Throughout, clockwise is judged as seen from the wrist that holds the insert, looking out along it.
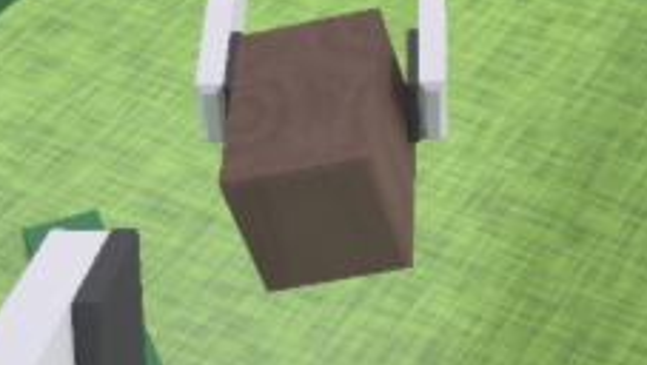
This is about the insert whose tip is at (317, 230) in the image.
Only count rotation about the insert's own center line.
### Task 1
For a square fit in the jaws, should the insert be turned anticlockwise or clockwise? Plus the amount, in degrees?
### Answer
anticlockwise, 14°
